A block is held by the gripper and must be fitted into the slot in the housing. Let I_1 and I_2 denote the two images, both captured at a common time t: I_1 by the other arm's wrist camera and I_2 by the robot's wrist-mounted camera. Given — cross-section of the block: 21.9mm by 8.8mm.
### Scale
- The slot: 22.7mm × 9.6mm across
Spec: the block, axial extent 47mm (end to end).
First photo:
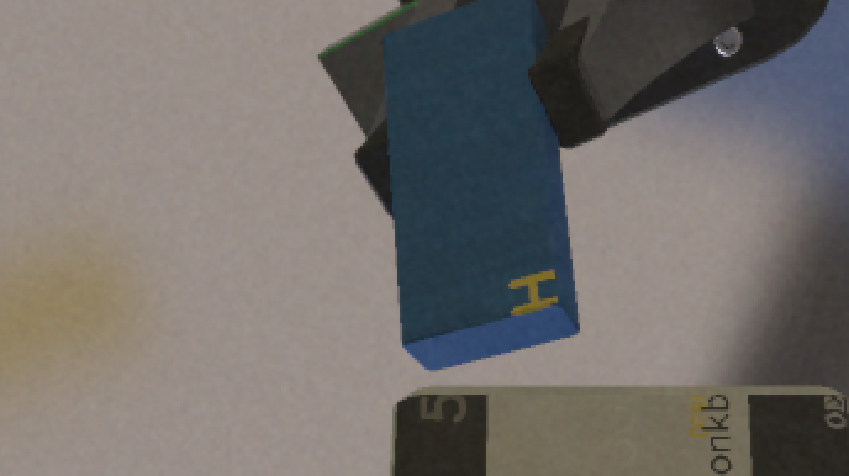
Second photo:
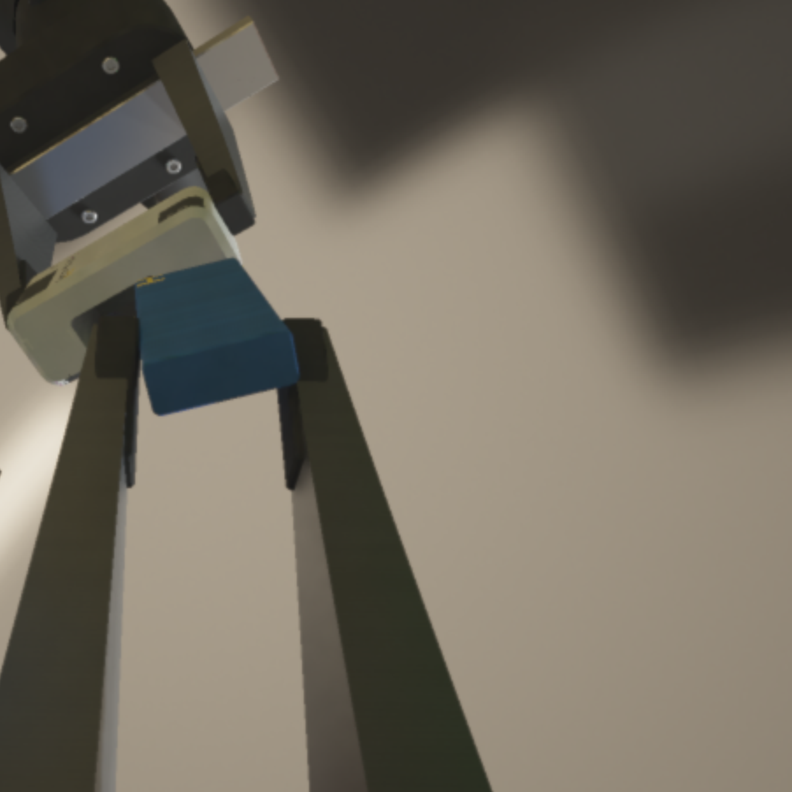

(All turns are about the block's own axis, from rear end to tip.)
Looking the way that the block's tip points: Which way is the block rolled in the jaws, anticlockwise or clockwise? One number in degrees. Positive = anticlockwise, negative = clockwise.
14
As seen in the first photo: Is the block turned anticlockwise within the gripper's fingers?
No
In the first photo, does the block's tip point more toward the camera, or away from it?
Toward
